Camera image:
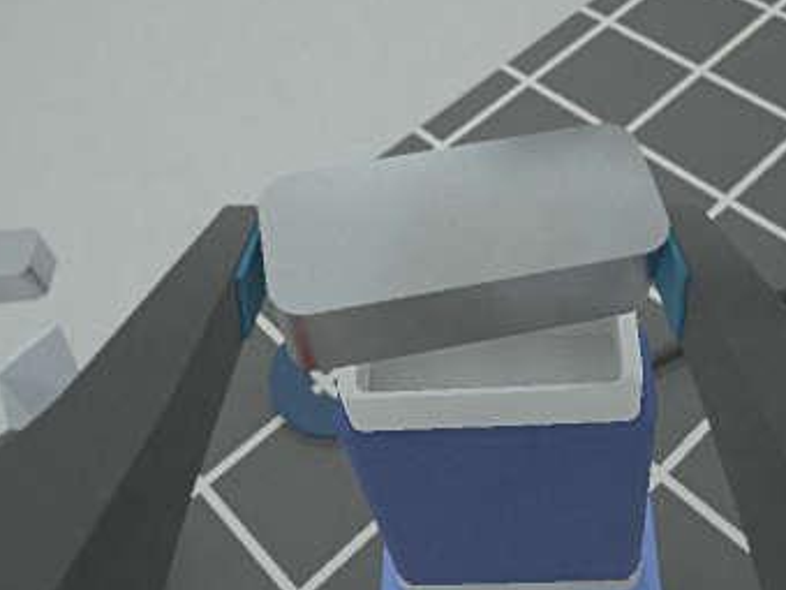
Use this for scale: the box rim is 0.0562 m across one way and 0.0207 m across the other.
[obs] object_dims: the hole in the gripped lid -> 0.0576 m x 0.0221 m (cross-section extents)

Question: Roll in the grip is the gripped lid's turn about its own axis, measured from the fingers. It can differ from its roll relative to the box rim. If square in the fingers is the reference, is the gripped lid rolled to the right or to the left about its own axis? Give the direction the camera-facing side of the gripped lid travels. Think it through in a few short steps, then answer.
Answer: Across its lower end, its midline runs from [282, 309] to [634, 245]
Square in the fingers, that would run from [282, 276] to [641, 276]
So it's rolled about 12° to the right
Answer: right

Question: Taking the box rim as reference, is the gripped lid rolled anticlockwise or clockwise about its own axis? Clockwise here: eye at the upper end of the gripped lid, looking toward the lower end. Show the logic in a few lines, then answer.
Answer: Across its lower end, its midline runs from [282, 309] to [634, 245]
Matched to the box rim, that would run from [282, 275] to [642, 277]
So it's rolled about 12° anticlockwise
Answer: anticlockwise

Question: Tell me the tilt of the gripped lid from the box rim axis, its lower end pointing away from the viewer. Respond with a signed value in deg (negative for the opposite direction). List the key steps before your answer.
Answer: If it were straight, the gripped lid would be seen about 37° from end-on
It's seen about 30° from end-on
Its upper end leans 37 - 30 = 7° toward the viewer, so its lower end points away from the viewer
Answer: +7

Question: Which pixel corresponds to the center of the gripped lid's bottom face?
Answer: [462, 276]

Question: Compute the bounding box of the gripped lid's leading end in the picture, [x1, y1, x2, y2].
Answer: [275, 187, 657, 378]

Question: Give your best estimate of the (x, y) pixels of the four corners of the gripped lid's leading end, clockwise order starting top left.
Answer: [275, 245], [613, 187], [657, 309], [291, 378]

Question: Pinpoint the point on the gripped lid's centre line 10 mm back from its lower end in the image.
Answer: [462, 245]

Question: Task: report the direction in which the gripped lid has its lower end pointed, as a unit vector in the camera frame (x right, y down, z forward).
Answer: [0.00, 0.54, 0.84]

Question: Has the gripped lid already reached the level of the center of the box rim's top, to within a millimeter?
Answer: no

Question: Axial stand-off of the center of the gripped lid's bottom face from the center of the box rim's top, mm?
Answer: 22.6 mm

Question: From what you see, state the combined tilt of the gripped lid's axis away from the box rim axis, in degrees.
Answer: 9°
